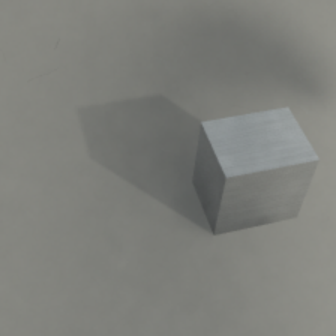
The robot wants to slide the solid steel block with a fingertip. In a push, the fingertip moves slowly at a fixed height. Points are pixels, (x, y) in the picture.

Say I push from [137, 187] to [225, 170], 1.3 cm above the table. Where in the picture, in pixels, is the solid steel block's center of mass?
[250, 171]

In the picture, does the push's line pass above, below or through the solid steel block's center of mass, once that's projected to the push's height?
Above it

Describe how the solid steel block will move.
It slides, and turns clockwise by about 25° (seen from above).
